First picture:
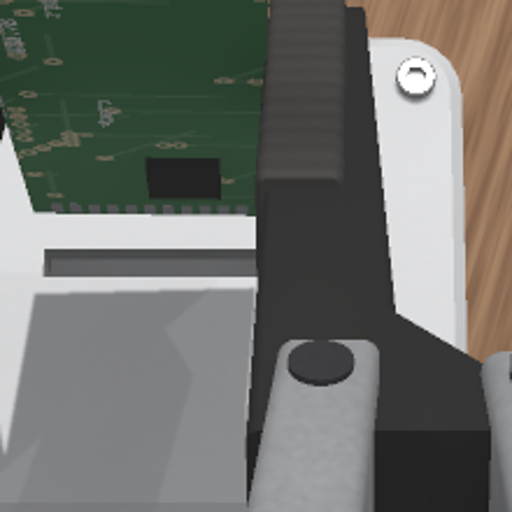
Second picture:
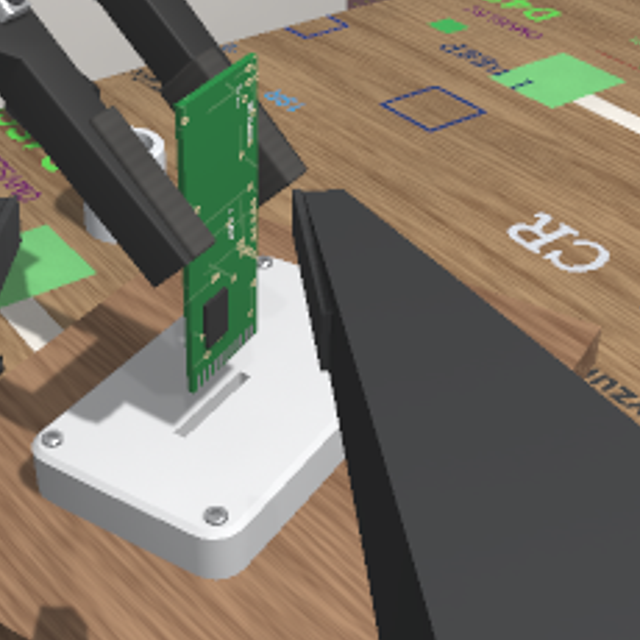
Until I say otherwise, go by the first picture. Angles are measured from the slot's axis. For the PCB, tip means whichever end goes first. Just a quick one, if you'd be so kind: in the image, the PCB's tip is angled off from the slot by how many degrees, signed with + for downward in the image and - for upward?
+3°

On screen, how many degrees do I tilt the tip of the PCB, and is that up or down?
3°, up

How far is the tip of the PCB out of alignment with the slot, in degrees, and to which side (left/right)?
3 degrees, left

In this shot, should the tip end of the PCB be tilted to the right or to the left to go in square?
It should be tilted to the right.

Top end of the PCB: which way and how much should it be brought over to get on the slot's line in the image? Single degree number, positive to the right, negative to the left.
-3°

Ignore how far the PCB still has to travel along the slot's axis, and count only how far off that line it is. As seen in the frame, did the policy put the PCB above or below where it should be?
Above
